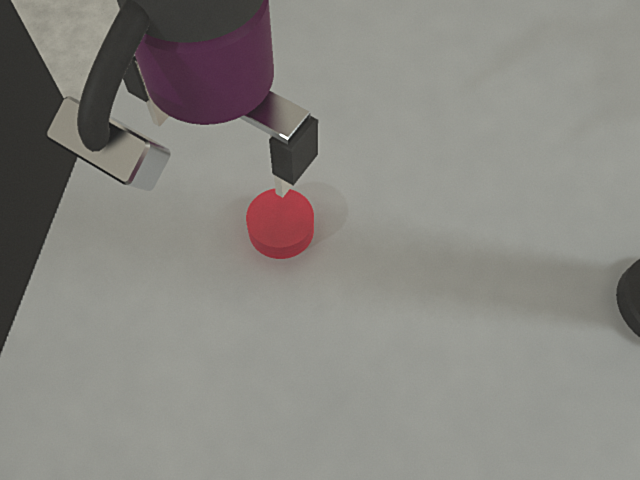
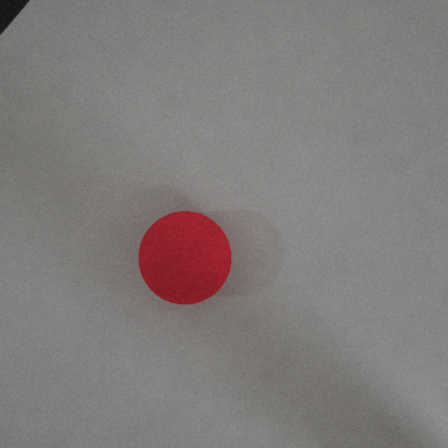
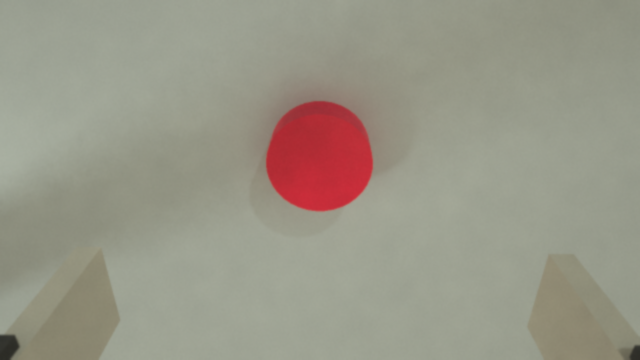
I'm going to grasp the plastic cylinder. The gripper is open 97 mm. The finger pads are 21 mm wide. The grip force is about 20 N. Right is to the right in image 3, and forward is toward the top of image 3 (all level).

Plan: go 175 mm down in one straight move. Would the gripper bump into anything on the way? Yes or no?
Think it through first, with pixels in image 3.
Path of the gripper's tip: [323, 286] to [326, 81]
Height above the table: 185 mm to 10 mm
Nothing is in the way.
Answer: No
